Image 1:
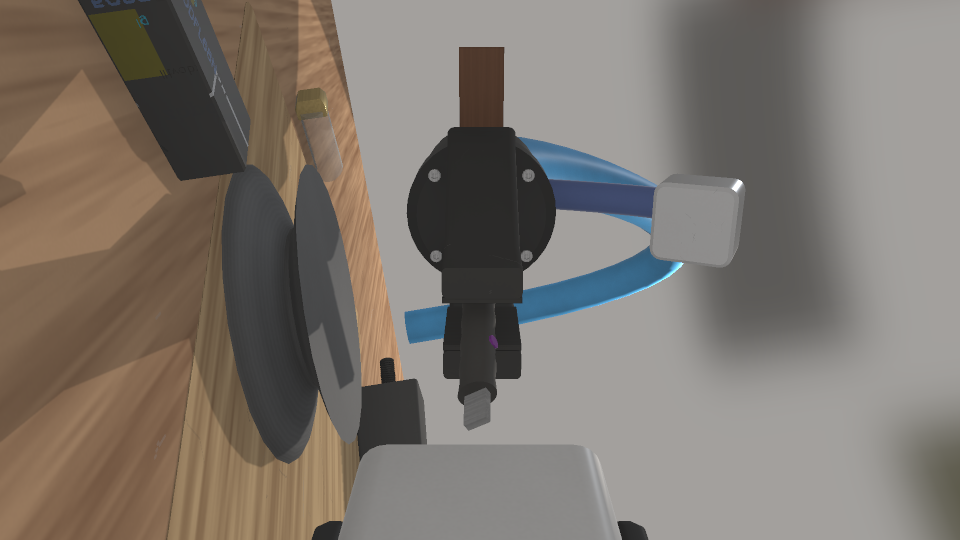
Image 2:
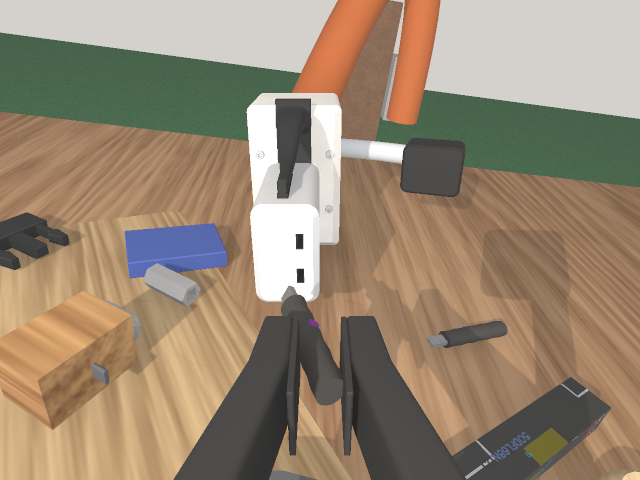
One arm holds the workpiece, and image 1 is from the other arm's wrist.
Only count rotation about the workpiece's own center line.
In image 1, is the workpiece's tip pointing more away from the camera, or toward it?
toward
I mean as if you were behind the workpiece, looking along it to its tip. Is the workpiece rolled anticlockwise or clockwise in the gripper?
clockwise
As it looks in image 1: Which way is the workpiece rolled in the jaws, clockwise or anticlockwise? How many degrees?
anticlockwise, 31 degrees
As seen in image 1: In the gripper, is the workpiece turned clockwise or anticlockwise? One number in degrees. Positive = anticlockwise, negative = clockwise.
31
